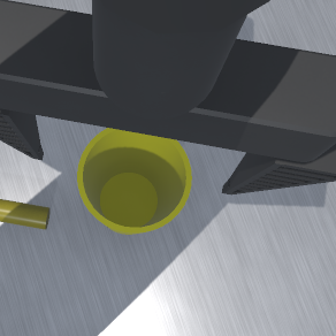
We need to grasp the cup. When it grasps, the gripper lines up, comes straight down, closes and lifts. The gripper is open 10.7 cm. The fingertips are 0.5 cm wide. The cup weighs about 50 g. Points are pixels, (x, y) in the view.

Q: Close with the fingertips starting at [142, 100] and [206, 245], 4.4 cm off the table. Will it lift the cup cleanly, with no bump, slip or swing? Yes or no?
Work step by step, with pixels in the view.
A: Way in: clear.
The fingers overlap it by 3.5 cm from their tips.
They meet a corner or a slope.
That's too steep for friction to hold.
Answer: No
